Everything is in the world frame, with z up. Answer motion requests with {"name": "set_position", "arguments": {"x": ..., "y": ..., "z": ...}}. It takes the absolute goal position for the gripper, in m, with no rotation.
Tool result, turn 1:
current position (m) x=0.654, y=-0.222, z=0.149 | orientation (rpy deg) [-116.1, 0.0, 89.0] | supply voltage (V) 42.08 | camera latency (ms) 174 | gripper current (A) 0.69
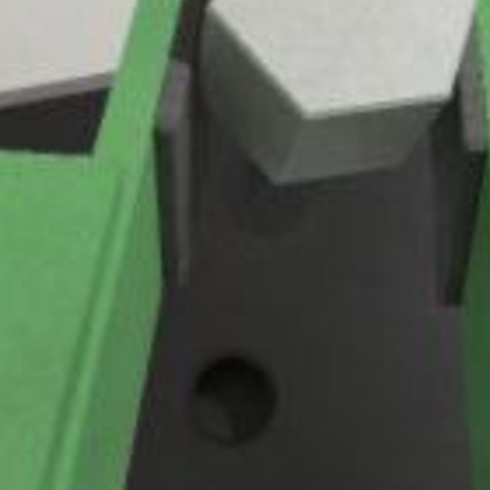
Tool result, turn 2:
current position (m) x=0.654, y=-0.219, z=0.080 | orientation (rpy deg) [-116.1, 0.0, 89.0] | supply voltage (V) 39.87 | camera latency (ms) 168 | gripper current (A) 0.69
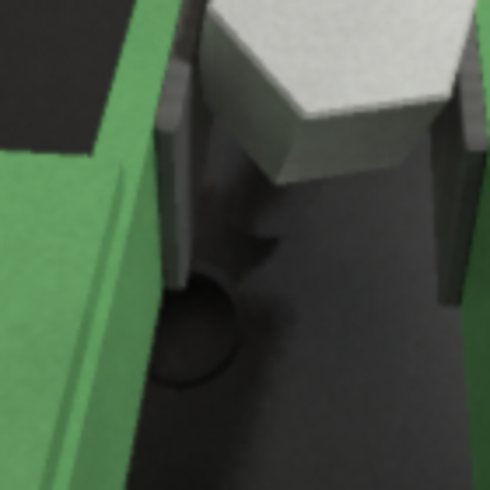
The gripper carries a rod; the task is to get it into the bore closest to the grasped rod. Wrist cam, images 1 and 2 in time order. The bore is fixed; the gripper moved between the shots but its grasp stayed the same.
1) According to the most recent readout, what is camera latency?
168 ms
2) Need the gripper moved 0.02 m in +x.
{"name": "set_position", "arguments": {"x": 0.674, "y": -0.219, "z": 0.080}}
